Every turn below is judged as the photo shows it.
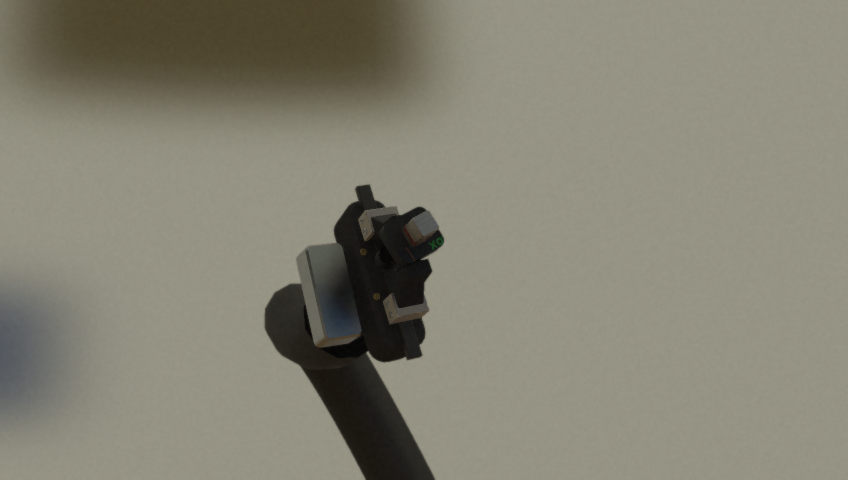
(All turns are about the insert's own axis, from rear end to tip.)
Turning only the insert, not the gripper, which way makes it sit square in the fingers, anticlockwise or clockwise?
clockwise

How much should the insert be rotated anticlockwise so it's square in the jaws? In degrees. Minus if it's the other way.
-17
